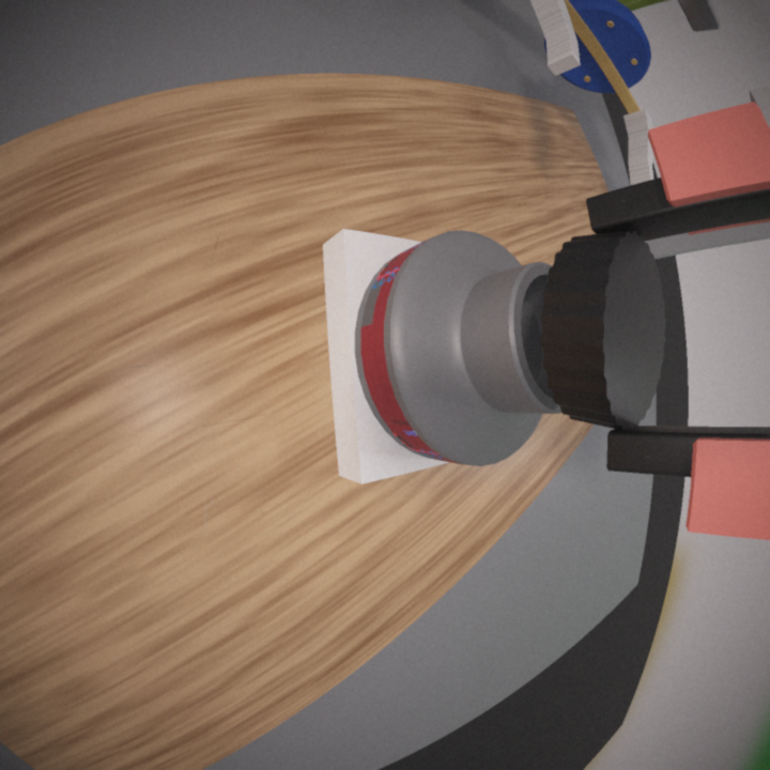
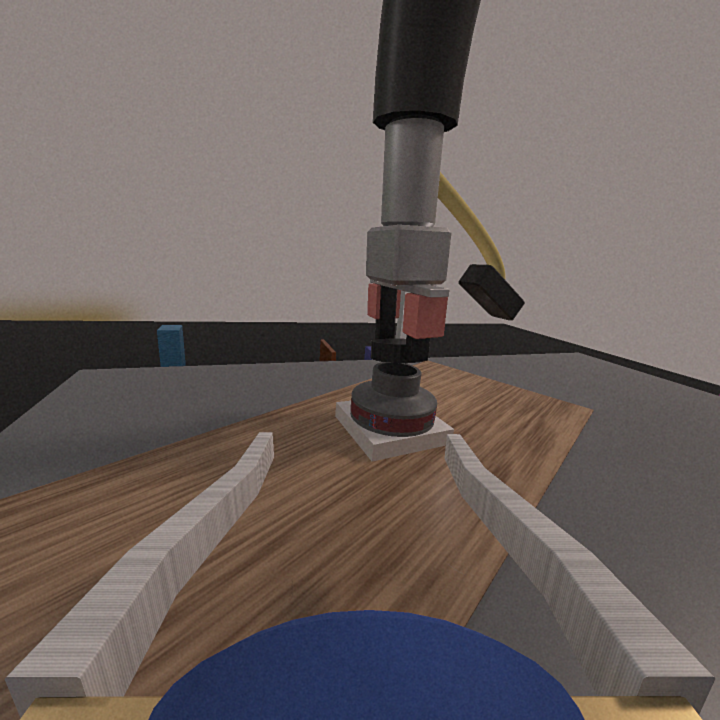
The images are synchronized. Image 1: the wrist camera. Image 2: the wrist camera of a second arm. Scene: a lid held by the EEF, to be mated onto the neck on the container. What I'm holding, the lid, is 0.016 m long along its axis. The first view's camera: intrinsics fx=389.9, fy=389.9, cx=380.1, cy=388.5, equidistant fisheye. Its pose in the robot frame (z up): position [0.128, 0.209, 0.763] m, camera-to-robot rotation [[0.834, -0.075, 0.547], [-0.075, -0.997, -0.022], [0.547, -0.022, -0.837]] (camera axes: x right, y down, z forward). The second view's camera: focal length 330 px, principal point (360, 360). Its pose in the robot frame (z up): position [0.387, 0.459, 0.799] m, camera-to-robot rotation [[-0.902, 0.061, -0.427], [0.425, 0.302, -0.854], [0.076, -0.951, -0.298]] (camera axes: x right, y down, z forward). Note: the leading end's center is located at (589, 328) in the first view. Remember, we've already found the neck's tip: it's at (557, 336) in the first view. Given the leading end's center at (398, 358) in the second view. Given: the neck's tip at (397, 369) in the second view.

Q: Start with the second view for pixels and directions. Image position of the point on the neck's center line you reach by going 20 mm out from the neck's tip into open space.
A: (399, 347)
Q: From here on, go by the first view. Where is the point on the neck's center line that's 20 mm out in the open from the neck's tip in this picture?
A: (620, 328)
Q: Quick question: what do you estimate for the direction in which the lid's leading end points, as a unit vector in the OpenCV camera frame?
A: [-0.55, -0.13, 0.82]
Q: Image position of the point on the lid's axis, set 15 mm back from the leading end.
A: (639, 331)
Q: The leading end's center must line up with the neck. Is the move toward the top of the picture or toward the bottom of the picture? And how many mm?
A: down, 1.0 mm
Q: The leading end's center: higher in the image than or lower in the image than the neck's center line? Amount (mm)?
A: higher, 1.0 mm
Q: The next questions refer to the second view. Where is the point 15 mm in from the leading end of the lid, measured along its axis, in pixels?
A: (399, 341)
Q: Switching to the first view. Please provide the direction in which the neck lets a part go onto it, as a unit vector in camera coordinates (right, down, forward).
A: [-0.55, 0.02, 0.84]
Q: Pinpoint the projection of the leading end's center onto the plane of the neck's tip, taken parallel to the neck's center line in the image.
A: (557, 332)
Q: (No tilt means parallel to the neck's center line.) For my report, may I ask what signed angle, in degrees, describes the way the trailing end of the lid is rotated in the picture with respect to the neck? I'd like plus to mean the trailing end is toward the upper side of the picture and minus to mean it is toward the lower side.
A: -9°
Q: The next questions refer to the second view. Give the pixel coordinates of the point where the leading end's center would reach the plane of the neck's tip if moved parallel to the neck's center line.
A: (397, 369)
